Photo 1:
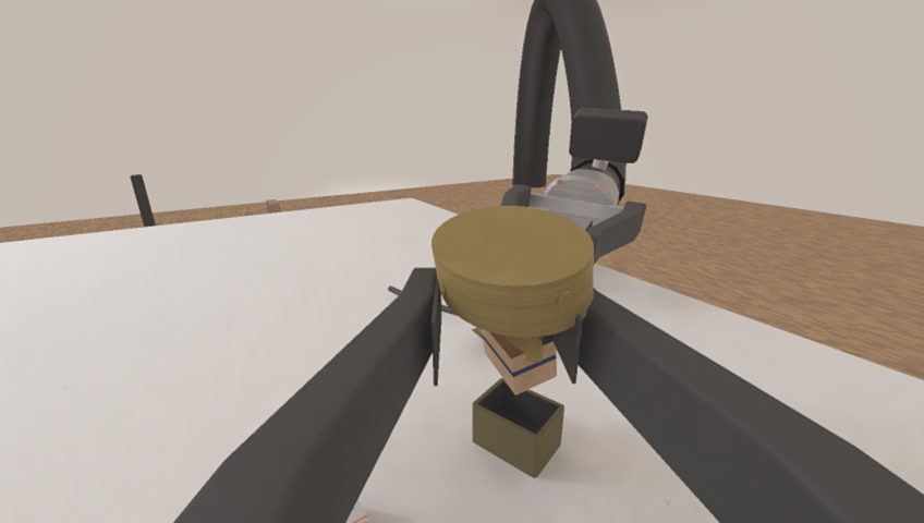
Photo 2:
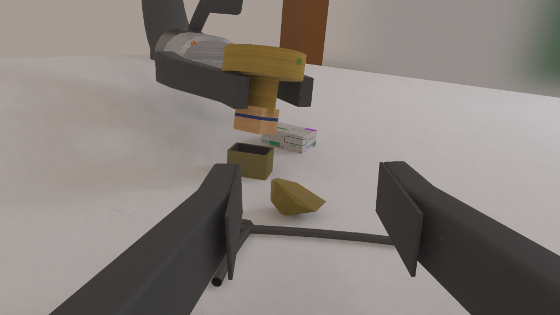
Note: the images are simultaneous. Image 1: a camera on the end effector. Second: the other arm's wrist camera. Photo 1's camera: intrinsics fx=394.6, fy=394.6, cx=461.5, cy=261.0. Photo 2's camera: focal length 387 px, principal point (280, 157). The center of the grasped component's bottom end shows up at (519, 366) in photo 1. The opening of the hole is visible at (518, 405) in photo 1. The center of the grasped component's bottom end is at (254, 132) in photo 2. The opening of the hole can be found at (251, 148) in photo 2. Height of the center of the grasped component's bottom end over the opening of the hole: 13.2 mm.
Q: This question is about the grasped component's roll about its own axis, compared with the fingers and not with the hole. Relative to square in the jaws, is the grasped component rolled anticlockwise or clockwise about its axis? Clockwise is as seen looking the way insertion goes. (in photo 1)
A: anticlockwise

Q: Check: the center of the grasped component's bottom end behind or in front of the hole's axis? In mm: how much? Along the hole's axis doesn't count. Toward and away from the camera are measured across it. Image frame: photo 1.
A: 4.8 mm behind

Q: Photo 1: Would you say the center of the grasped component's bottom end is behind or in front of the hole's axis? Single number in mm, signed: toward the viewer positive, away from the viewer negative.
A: -4.8

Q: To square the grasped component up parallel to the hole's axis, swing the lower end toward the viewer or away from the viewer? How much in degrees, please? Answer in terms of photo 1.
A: 10° toward

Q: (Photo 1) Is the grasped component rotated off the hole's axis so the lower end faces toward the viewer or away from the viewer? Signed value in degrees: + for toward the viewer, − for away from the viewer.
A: -10

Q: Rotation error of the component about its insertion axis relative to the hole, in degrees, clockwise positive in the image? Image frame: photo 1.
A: +29

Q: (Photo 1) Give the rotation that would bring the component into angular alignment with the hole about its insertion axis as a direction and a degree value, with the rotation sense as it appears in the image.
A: anticlockwise 29 deg
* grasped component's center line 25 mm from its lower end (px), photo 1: (513, 310)
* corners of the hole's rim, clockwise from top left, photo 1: (478, 403), (503, 381), (558, 406), (536, 433)
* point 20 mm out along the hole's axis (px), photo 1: (520, 357)
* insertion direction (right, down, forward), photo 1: [0.01, 0.94, 0.33]
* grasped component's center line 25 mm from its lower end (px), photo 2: (259, 93)
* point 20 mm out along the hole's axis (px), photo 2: (252, 120)
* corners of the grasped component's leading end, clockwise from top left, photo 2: (234, 129), (250, 130), (275, 134), (258, 134)
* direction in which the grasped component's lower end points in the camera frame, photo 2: [-0.13, 0.98, 0.13]
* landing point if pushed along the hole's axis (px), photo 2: (253, 151)
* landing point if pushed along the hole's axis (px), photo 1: (517, 396)

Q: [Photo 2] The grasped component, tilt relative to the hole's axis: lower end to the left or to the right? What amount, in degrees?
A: 4° left
